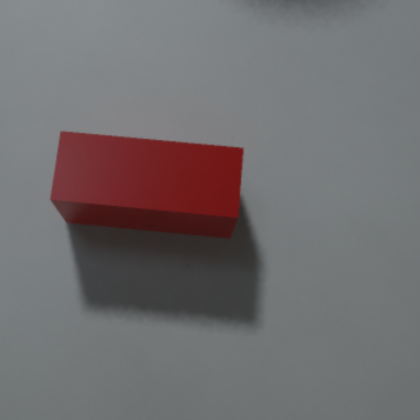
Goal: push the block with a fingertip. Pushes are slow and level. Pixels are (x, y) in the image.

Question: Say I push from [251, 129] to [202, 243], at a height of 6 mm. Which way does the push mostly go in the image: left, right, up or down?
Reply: down

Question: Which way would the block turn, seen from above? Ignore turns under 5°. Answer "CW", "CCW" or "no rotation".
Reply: CW
